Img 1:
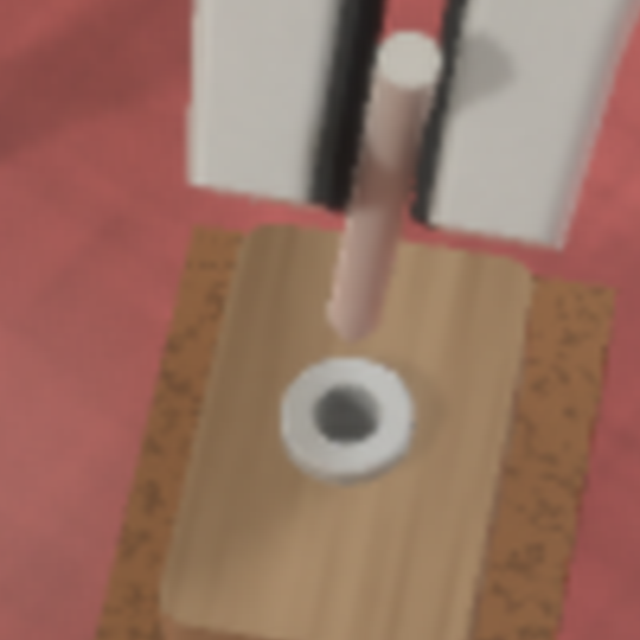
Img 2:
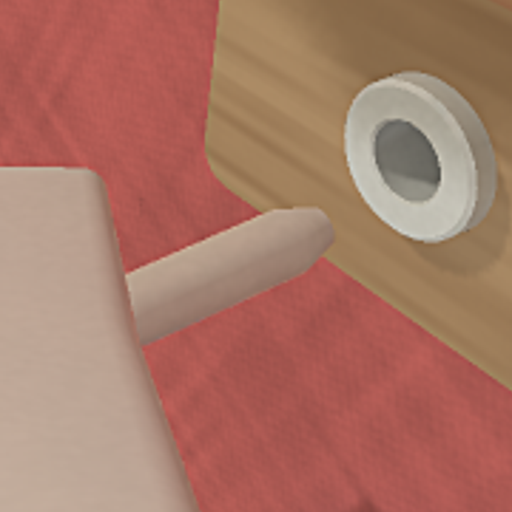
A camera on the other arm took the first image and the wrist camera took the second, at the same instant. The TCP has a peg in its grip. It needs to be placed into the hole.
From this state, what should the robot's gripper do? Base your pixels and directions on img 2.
Tilt the peg's back end 9° toward the viewer, pivoting on its tip. Move the peg 0.19 cm toward the top of the picture and 0.16 cm away from the viewer. Then slide it straight in.
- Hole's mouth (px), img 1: (347, 413)
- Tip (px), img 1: (352, 327)
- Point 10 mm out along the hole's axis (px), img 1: (346, 354)
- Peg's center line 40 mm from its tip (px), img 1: (402, 93)
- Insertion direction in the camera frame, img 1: [0.02, 0.35, 0.93]
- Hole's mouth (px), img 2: (404, 162)
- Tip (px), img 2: (321, 226)
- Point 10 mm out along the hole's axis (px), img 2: (300, 205)
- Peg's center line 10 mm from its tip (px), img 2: (197, 282)
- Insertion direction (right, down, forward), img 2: [0.85, -0.27, 0.45]
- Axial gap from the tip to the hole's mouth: 1.05 cm
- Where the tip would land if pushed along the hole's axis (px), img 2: (430, 180)
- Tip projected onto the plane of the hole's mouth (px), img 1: (353, 390)
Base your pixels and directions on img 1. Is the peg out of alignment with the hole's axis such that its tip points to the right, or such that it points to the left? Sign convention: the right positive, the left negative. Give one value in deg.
-6
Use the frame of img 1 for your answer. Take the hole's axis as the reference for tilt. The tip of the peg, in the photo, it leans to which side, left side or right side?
left
